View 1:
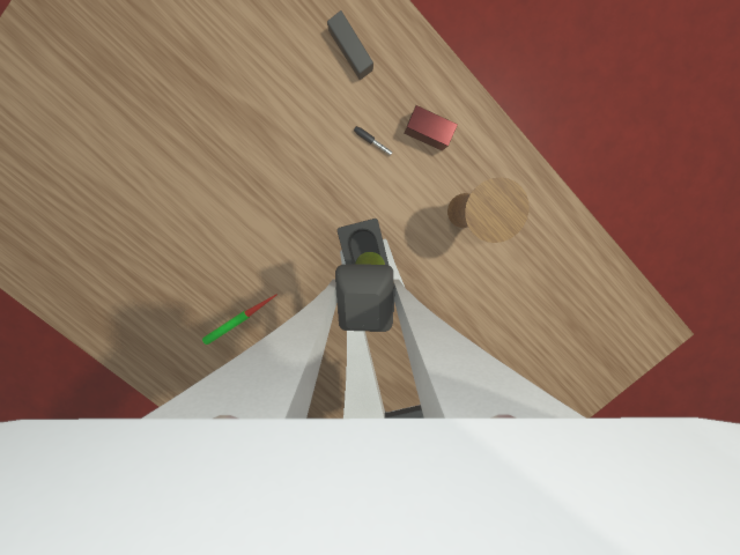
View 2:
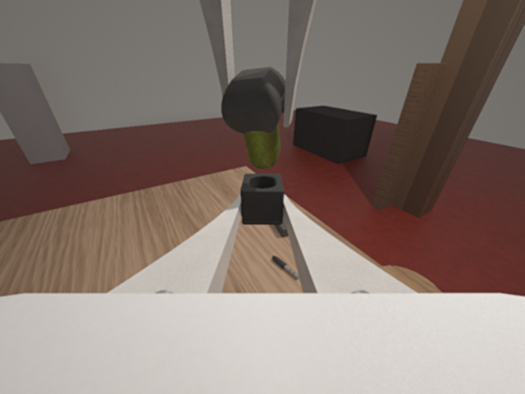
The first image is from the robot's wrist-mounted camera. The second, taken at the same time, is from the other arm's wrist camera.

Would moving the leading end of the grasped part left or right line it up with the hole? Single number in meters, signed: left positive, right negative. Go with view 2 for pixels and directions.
0.0024
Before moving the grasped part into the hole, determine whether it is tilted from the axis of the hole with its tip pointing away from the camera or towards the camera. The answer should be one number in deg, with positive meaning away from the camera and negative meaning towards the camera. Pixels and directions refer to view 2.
19
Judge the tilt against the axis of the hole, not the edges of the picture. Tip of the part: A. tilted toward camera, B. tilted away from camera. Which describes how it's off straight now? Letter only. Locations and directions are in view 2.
B
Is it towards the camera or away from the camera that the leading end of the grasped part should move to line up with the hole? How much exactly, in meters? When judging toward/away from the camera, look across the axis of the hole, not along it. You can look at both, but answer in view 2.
0.0134 m away
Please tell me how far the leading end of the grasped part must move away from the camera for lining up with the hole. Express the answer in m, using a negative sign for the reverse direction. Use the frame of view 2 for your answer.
0.0134
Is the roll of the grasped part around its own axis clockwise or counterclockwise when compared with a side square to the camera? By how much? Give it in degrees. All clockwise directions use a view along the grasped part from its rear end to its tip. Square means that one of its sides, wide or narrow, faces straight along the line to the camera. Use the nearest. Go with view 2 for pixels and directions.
17 degrees clockwise
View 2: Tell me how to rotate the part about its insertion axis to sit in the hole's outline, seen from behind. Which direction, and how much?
Counterclockwise, 14 degrees
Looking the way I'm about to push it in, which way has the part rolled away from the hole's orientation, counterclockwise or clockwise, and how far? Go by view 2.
Clockwise, 14°.
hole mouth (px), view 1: (363, 250)
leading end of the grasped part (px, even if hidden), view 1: (370, 270)
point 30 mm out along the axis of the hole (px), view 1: (361, 250)
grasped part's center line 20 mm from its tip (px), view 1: (367, 284)
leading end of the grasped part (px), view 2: (265, 158)
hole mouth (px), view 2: (262, 181)
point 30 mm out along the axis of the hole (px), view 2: (262, 139)
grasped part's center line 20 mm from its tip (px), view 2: (261, 128)
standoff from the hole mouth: 0.0202 m
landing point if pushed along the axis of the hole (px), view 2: (265, 187)
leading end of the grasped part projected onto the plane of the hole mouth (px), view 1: (371, 268)
